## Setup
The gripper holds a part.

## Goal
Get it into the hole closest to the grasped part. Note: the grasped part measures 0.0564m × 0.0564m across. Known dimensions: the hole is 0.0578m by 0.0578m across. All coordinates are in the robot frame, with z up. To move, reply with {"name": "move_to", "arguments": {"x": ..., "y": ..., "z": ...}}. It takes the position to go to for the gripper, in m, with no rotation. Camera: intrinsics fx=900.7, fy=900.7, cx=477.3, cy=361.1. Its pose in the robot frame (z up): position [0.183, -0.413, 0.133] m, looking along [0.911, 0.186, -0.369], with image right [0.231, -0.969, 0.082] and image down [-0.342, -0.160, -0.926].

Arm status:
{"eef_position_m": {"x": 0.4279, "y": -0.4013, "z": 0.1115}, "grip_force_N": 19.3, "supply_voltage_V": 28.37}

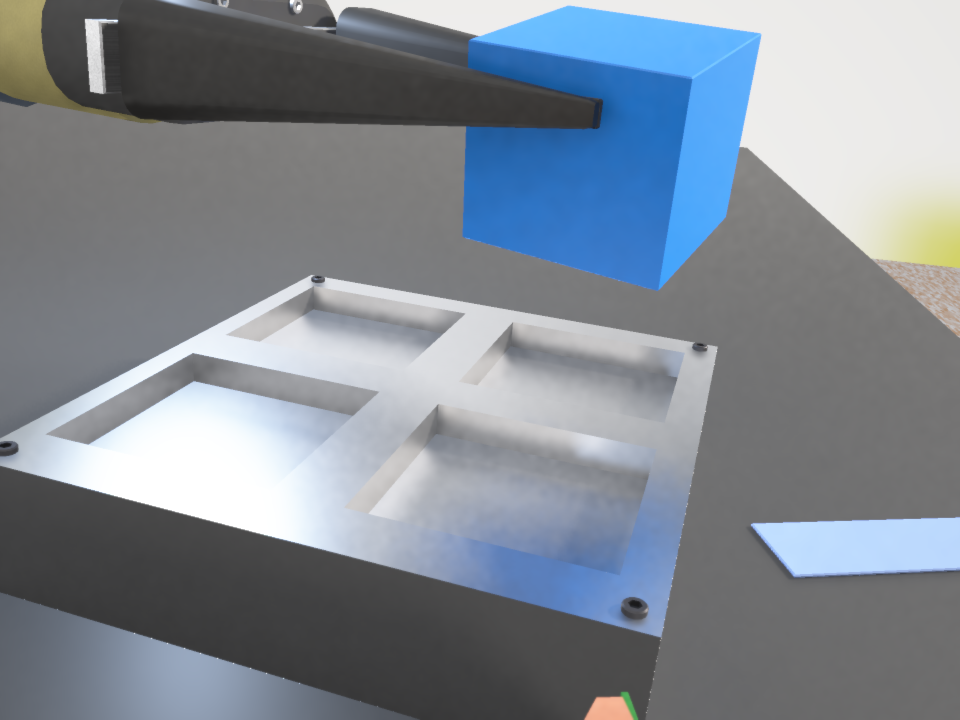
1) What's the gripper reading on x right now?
0.4279 m

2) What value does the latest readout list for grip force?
19.3 N
